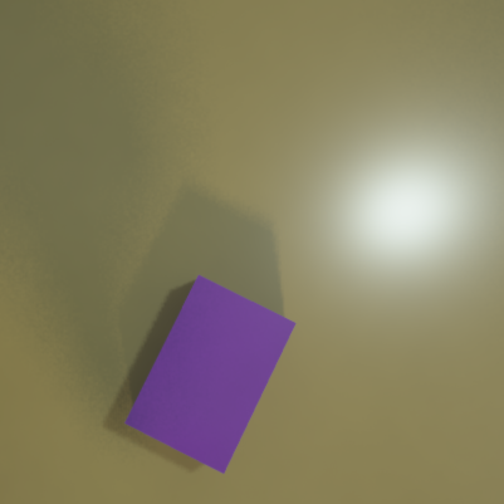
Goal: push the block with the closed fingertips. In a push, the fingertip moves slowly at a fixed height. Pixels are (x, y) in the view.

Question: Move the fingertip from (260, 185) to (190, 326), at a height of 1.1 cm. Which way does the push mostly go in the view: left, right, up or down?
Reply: down

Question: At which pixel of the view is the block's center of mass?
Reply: (210, 368)

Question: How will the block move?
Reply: It slides, and turns counterclockwise by about 20° (seen from above).
